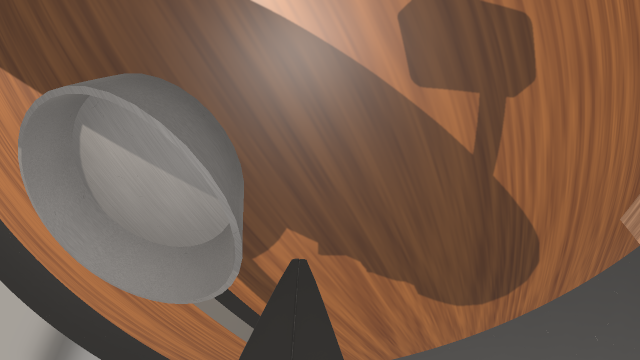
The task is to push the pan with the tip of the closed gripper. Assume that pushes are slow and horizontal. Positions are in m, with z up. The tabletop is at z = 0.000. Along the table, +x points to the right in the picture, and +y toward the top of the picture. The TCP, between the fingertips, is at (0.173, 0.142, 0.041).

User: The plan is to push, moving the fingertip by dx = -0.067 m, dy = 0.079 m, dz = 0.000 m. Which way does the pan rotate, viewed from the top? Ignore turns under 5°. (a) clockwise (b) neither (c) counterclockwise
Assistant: c

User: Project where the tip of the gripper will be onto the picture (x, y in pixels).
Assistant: (131, 126)

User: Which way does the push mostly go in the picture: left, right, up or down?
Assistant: left

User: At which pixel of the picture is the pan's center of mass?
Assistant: (146, 202)

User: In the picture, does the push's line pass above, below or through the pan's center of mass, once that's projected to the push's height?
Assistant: Above it
